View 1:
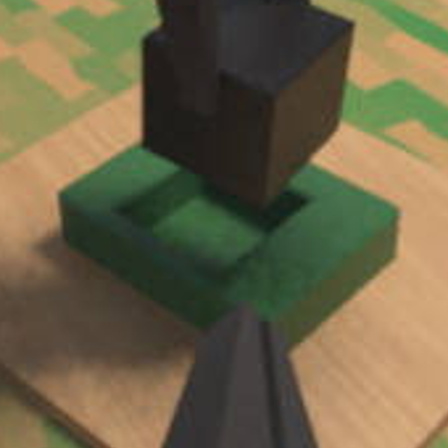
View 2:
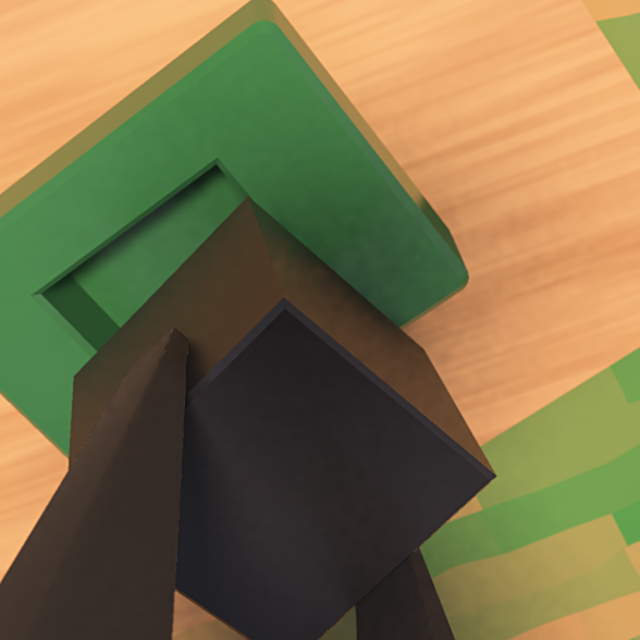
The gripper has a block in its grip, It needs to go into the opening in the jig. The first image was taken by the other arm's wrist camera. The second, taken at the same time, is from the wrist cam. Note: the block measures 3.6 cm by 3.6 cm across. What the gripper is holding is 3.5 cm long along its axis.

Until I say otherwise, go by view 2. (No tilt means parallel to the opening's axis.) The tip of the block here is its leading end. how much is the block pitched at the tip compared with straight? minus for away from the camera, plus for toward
-3°
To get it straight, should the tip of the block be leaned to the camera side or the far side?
Lean it 3° to the camera side.
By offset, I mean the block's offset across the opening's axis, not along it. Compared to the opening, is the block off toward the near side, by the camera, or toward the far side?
Toward the near side, 6 mm.
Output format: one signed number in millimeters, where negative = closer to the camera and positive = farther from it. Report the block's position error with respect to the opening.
-6
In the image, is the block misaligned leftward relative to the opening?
No
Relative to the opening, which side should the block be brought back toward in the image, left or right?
Left
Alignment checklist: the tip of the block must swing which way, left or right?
right
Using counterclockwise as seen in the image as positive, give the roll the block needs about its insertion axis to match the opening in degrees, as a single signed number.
-8
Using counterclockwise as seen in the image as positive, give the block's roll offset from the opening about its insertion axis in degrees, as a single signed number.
8
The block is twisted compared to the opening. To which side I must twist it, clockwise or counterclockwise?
Clockwise
